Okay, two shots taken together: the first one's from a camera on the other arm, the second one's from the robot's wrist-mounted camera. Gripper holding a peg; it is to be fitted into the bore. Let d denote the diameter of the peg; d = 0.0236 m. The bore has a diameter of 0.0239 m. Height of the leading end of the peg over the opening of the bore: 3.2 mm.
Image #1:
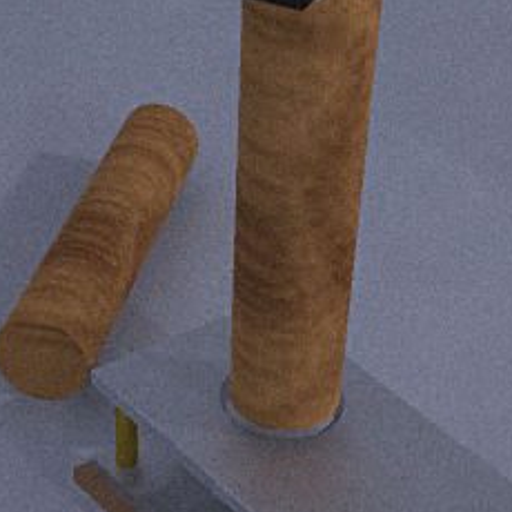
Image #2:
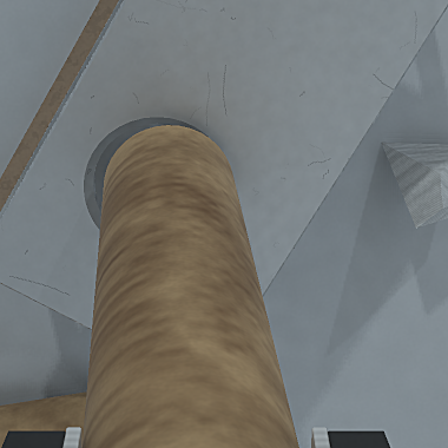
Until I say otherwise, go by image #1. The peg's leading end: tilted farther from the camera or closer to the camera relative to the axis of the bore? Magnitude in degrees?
Farther, 3°
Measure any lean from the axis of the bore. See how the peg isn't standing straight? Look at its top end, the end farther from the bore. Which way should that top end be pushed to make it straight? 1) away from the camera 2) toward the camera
1
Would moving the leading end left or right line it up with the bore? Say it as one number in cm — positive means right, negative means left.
-0.05
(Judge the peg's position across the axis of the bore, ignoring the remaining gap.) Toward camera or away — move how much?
2.5 mm away from the camera.
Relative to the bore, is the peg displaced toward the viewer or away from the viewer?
Toward the viewer
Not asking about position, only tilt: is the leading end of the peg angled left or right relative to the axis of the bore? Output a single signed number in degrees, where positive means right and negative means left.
1
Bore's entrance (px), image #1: [282, 398]
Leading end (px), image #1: [284, 393]
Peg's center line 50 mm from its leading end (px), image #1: [298, 190]
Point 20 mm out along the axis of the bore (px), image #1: [289, 321]
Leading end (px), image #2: [169, 187]
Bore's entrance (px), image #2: [157, 188]
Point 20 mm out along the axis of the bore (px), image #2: [153, 226]
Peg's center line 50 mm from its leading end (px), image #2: [178, 303]
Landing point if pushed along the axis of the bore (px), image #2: [169, 182]
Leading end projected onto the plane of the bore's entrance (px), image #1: [283, 405]
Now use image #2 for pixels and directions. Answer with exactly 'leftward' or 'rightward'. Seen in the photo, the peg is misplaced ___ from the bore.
rightward
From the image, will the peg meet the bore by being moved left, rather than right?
Yes
